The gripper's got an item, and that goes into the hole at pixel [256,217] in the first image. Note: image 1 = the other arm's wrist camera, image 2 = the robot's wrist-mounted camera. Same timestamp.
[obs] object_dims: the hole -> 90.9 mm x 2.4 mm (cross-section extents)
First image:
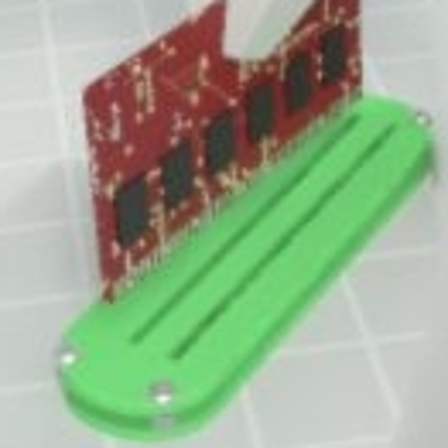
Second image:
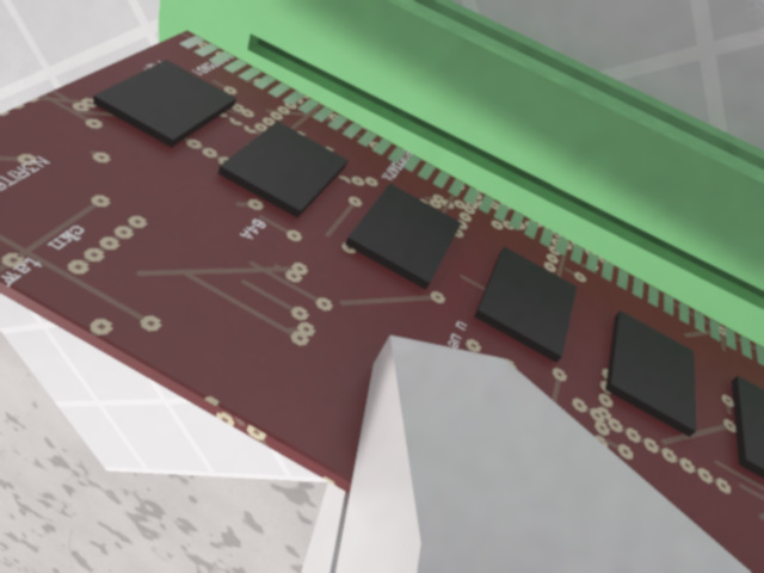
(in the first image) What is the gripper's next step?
Tilt the item's back end 2° to the near side, pivoting on its leading end. Twist it 3° counterclockwise, as seen from its back end. Shift the item 1.9 mm right and 3.1 mm to the far side. Then guide it straight in.
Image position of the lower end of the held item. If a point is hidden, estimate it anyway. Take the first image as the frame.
(245, 190)
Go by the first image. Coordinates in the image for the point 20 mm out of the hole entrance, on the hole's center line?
(252, 134)
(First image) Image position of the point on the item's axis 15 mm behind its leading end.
(241, 125)
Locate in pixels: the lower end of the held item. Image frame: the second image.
(509, 213)
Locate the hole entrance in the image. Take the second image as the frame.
(550, 193)
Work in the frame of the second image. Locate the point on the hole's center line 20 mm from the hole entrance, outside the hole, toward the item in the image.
(516, 277)
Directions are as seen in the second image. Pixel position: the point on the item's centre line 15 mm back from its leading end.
(481, 280)
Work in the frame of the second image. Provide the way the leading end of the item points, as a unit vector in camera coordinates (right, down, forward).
[0.34, -0.55, 0.77]
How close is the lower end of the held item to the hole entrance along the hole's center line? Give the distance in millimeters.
8.9 mm
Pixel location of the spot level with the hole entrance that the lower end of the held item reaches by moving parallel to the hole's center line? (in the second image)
(525, 180)
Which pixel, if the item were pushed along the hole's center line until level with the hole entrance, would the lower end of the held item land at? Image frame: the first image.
(247, 226)
